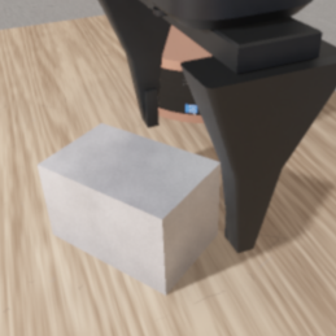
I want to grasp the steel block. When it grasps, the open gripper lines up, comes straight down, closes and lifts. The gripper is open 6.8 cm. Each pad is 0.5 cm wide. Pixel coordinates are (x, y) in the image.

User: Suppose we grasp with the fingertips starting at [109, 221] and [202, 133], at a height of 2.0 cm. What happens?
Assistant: A finger hits the steel block on the way in.
